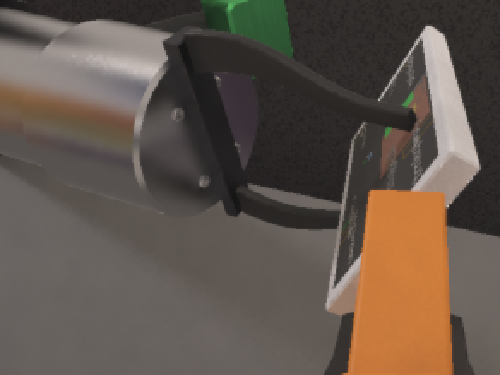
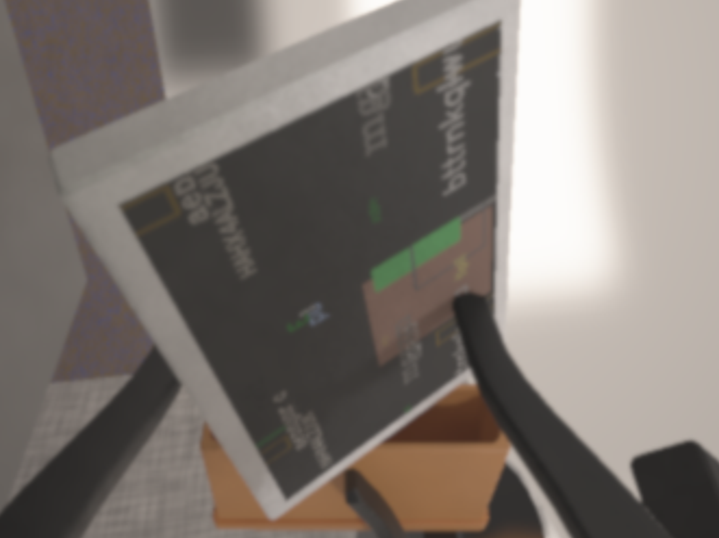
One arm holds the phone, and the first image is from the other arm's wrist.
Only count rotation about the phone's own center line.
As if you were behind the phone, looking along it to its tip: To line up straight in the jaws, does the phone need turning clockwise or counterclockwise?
Clockwise
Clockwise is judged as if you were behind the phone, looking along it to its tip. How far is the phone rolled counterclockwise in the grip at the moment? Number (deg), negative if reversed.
+31
